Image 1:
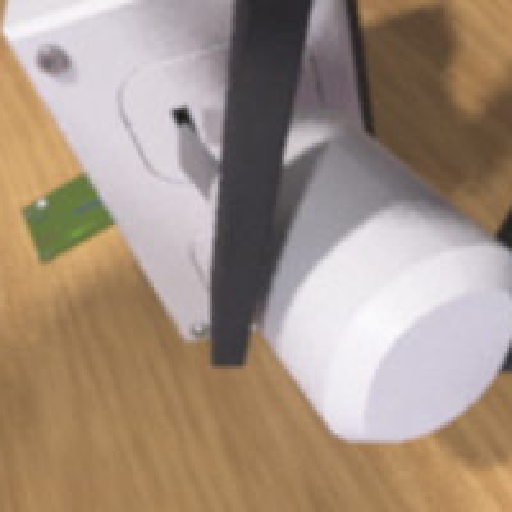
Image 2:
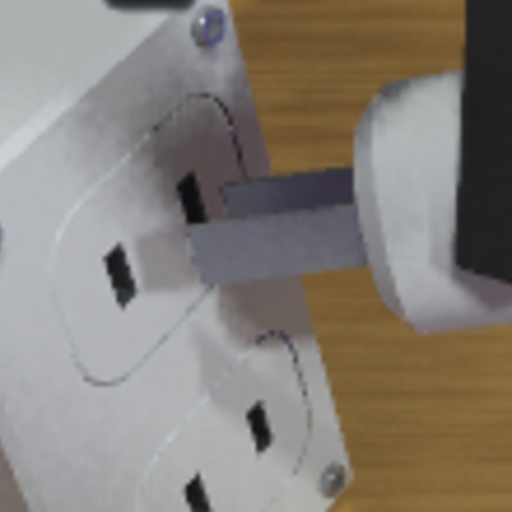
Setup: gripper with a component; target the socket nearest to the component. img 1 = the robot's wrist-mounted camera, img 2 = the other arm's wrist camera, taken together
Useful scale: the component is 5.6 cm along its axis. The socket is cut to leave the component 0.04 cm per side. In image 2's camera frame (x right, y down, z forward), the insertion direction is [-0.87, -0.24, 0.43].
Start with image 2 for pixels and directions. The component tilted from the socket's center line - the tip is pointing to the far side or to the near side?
near side

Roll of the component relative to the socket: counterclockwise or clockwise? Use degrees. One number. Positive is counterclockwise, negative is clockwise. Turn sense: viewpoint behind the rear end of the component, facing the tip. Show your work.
Across its tip, its midline runs from (203, 205) to (217, 260)
Matched to the socket, that would run from (201, 211) to (220, 255)
So it's rolled about 20° clockwise
So: -20

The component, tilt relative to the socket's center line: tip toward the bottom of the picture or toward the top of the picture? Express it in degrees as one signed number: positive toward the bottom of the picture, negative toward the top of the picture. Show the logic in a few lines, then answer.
Tip at (210, 233)
20 mm back along its center line: (391, 209)
If it were straight, that would be at (366, 283)
The difference has a component of 79.1 px toward the top of the picture
At about 9.71 px/mm, that's 79.1 / 9.71 = 8.1 mm
Its rear end leans asin(8.1 / 20) = 24° that way, so its tip points toward the bottom of the picture
So: 24

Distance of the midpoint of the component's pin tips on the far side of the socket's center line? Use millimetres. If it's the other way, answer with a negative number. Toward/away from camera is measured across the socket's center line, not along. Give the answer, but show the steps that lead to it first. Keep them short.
Image 2: tip at (210, 233), socket at (157, 239)
Image 1: tip at (220, 135), socket at (223, 116)
Let g be the gap along the axis, d the offset away from image 2's camera, and s the offset downward in image 2
s ≈ -2.4 mm
In image 2 it looks 5.1 mm out along the axis: 0.81 g + 0.59 d = 5.1
In image 1 it looks -0.5 mm across the axis (right is positive): 0.8 d - 0.6 s = -0.5
Solving: g = 8.1 mm, d = -2.4 mm
So: -2.4
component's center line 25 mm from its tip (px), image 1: (298, 219)
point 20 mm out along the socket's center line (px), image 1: (225, 209)
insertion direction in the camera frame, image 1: [0.02, -0.88, 0.47]
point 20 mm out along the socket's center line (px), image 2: (306, 288)
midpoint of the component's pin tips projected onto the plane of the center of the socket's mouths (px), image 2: (152, 214)
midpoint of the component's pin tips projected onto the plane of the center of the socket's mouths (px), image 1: (219, 99)

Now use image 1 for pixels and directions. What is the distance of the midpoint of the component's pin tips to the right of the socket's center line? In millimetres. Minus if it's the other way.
-0.5
